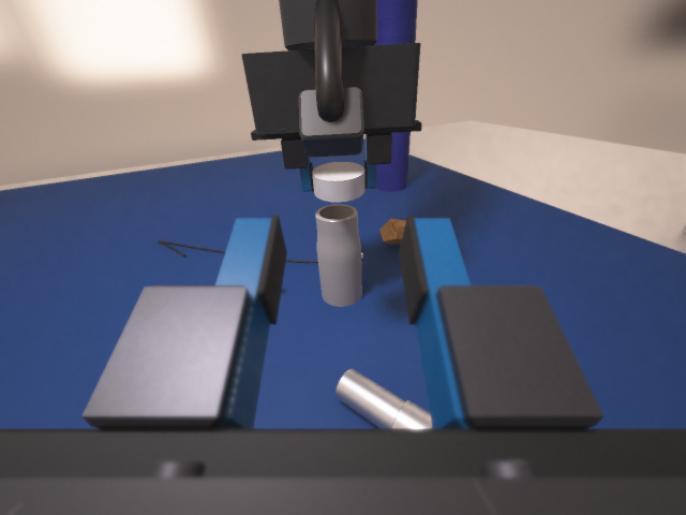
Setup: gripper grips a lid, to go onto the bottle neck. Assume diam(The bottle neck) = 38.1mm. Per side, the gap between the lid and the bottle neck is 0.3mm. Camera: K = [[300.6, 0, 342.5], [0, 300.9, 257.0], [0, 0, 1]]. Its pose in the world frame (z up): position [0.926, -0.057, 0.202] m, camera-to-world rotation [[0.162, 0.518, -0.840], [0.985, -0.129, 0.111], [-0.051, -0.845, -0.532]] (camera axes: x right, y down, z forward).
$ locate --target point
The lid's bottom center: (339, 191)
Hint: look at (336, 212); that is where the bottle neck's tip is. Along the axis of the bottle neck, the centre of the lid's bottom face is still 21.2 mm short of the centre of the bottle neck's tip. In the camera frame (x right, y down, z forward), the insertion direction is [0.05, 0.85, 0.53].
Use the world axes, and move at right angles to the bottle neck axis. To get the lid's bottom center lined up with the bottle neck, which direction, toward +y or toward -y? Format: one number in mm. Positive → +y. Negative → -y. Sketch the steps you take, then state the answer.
Move to the right ≈ -3.8 mm, along [0.13, 0.99, 0.00]
Move away from the viewer ≈ 5.2 mm, along [-0.99, 0.13, 0.00]
y: -3.8 × 0.99 + 5.2 × 0.13 = -3.1 mm
=> -3.1

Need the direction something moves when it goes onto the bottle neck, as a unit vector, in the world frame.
[0.00, 0.00, -1.00]

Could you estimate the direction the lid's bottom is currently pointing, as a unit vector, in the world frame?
[-0.07, 0.01, -1.00]

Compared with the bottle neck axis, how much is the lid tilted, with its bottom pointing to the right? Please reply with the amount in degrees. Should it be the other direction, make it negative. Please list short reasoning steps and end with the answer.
Bottom at (339, 191)
10 mm back along its center line: (338, 179)
If it were straight, that would be at (338, 179)
The difference has a component of 0.0 px to the right
At about 1.21 px/mm, that's 0.0 / 1.21 = 0.0 mm
Its rear end leans asin(0.0 / 10) = 0° that way
=> 0

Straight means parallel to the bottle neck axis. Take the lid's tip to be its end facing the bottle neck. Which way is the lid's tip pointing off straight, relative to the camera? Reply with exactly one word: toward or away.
away

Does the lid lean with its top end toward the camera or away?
toward
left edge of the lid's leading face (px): (314, 192)
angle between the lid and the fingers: 5°
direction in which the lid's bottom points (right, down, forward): [0.05, 0.80, 0.59]
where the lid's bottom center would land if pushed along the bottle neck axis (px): (340, 214)
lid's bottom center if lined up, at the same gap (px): (334, 189)
